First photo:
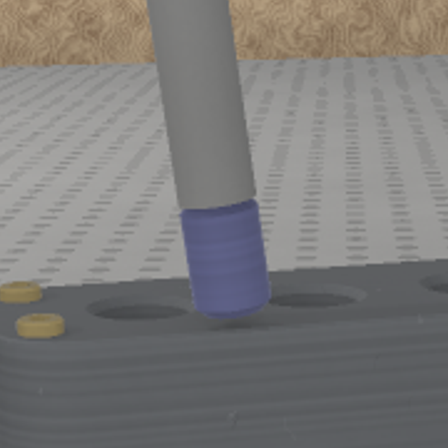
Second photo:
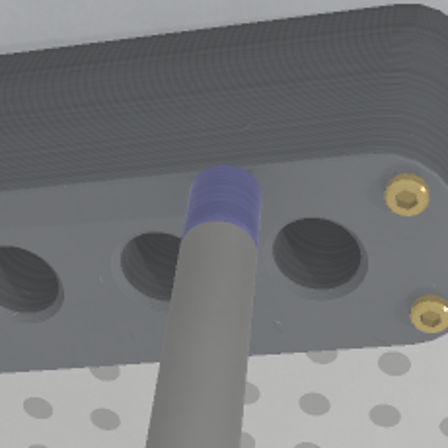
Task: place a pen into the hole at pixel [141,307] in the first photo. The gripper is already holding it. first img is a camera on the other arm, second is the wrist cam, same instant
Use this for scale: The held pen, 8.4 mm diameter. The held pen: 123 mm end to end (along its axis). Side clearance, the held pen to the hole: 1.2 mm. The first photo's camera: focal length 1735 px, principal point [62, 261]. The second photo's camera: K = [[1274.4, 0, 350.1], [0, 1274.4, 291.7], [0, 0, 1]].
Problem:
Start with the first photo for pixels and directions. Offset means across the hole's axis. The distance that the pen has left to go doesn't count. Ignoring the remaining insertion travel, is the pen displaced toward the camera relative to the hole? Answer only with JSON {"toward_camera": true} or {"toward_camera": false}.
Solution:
{"toward_camera": true}
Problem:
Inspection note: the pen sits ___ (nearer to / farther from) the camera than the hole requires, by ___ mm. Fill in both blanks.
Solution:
Nearer to, 10.1 mm
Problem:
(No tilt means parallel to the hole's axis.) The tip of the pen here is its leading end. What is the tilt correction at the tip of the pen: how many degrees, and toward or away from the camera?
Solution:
2° toward the camera
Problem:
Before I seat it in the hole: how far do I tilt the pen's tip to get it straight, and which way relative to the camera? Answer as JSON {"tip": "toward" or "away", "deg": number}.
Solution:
{"tip": "toward", "deg": 2}
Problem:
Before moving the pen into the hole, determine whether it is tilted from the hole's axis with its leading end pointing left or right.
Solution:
Right
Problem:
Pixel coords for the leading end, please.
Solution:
[234, 310]
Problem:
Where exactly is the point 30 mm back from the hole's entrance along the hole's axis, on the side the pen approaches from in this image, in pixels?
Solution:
[133, 41]
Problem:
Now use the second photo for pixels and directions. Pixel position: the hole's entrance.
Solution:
[315, 259]
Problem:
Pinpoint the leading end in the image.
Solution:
[226, 190]
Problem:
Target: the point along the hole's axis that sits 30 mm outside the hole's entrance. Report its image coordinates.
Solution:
[274, 436]
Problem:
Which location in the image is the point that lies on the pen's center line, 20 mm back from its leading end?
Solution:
[212, 296]
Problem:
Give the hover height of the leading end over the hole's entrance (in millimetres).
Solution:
1.7
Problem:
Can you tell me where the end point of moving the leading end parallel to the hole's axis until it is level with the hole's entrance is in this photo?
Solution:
[229, 182]
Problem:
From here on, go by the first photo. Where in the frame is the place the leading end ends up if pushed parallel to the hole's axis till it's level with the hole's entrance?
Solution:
[234, 325]
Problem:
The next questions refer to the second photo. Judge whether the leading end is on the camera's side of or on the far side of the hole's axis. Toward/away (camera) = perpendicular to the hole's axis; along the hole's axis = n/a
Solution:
Camera's side
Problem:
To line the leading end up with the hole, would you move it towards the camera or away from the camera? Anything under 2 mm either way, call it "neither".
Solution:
Away
